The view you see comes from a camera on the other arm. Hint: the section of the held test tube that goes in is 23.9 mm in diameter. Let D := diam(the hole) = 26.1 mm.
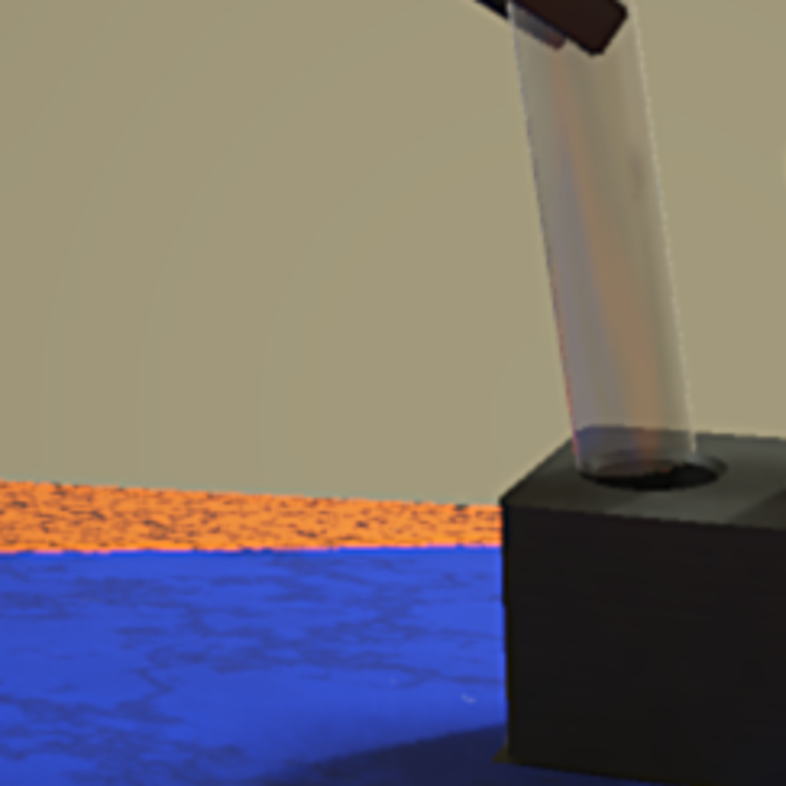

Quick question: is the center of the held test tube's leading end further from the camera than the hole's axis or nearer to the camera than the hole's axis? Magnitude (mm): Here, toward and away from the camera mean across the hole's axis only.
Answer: nearer, 0.2 mm
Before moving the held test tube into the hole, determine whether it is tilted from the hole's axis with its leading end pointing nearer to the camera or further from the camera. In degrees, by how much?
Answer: 0 degrees
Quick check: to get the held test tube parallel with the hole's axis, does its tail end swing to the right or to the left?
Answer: right
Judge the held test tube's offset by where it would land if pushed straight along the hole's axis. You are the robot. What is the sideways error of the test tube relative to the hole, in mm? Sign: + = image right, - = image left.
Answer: -3.3 mm
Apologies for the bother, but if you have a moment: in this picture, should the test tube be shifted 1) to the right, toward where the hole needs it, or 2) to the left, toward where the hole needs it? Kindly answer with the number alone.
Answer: 1
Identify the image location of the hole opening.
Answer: [653, 468]
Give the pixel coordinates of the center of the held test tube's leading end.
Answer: [636, 461]
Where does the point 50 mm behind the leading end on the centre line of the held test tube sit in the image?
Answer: [601, 215]
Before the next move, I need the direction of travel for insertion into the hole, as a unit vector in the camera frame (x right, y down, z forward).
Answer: [0.02, 0.96, 0.26]
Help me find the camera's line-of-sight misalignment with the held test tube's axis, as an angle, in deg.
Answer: 74 degrees
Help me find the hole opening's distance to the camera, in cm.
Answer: 34.7 cm
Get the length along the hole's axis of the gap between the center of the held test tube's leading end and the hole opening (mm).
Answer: 1.5 mm
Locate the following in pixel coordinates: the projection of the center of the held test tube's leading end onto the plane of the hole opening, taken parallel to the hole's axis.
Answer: [636, 469]
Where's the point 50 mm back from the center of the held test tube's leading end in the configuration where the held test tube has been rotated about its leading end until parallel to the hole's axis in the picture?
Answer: [634, 213]
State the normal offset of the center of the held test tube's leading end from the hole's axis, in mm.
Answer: 3.3 mm
